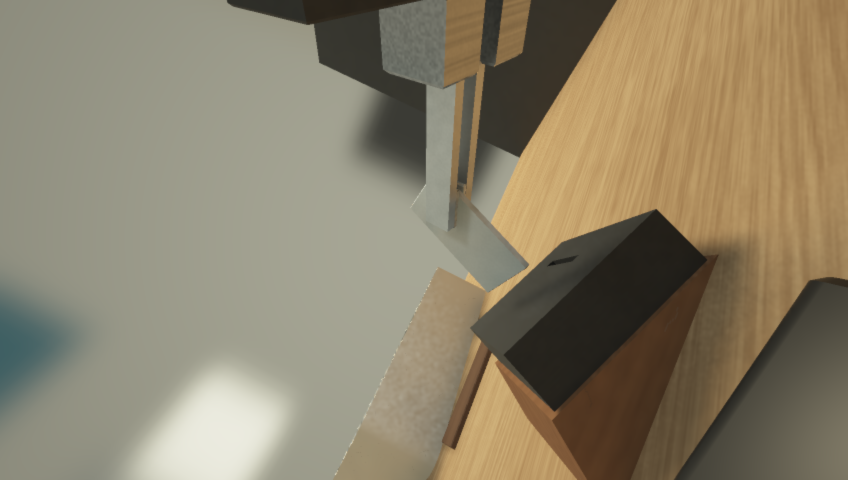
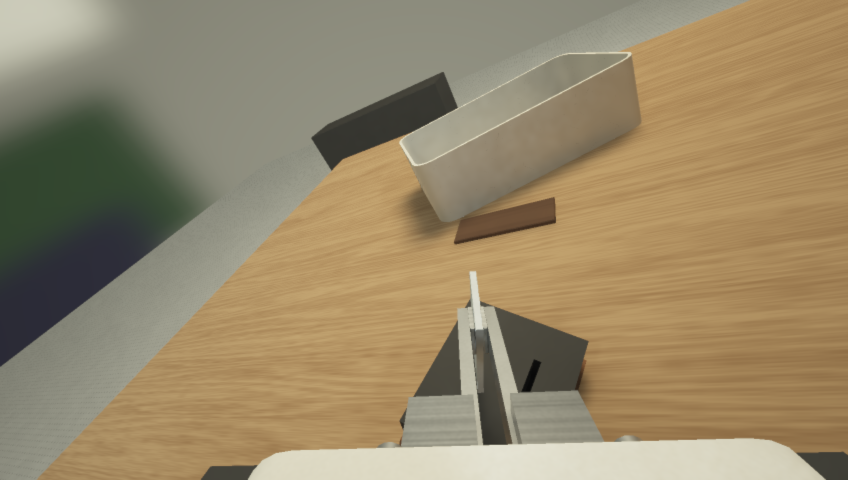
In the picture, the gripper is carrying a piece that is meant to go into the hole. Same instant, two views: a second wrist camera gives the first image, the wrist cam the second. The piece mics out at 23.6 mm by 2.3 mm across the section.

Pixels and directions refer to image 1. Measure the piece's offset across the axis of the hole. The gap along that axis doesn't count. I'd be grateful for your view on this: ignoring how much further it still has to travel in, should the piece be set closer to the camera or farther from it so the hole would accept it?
farther

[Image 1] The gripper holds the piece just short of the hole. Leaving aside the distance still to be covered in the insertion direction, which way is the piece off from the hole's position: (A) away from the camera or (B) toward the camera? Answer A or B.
B

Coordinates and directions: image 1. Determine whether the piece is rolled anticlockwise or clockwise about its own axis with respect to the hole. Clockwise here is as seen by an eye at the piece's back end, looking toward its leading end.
Anticlockwise
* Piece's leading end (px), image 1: (507, 279)
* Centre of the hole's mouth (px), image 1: (561, 261)
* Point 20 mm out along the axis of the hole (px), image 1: (522, 220)
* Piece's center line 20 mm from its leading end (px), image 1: (467, 236)
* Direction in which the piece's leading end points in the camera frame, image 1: [0.67, 0.74, -0.10]
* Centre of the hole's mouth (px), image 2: (528, 385)
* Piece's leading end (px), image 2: (477, 364)
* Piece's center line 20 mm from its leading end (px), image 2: (476, 336)
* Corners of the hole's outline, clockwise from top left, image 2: (533, 358), (541, 362), (521, 415), (513, 411)
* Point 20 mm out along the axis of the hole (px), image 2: (532, 360)
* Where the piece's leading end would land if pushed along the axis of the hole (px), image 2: (478, 374)
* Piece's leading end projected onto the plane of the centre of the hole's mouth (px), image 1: (525, 299)
